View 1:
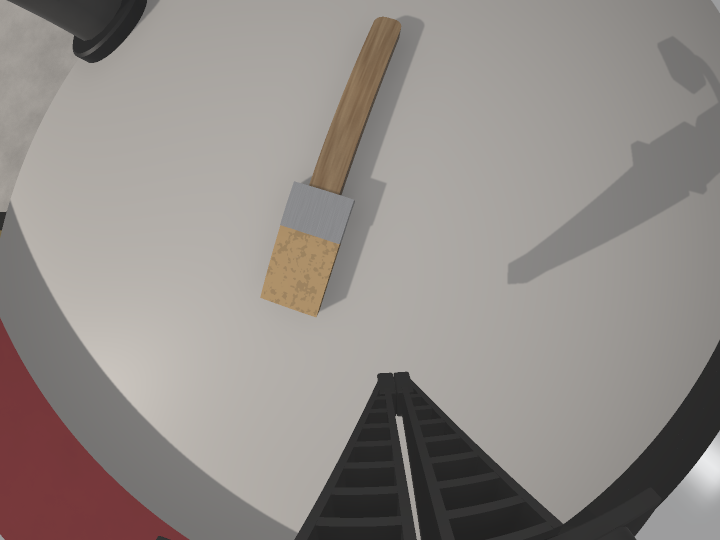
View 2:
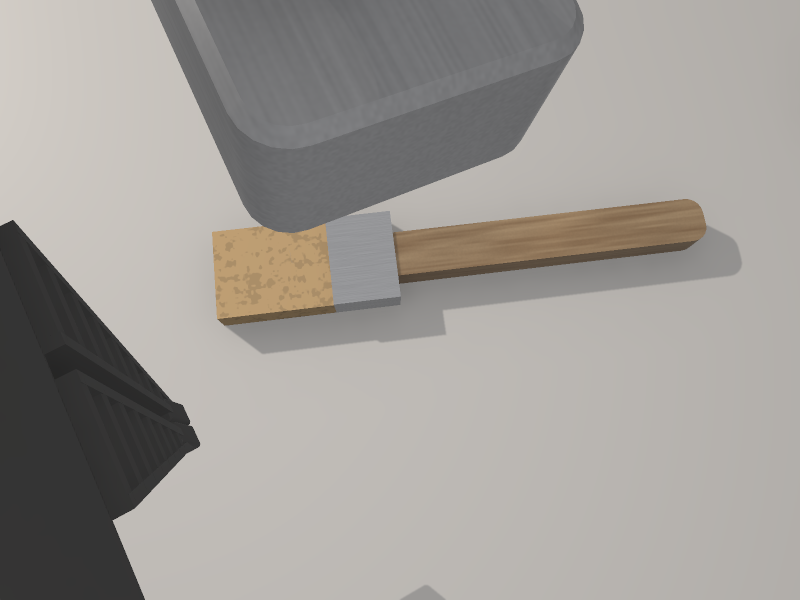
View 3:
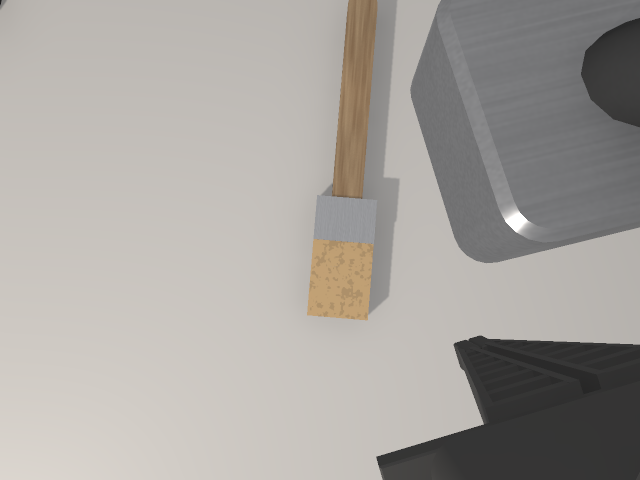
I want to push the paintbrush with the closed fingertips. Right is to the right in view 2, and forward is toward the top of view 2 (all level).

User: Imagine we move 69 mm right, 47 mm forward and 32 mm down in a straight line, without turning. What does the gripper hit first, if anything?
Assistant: Nothing
